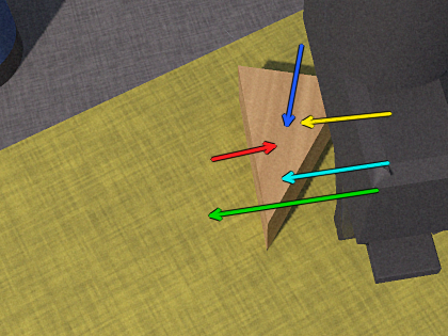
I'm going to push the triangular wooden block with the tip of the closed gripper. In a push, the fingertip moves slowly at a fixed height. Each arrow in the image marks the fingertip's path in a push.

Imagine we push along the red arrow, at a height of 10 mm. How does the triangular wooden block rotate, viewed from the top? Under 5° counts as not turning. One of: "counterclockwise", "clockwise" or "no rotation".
no rotation
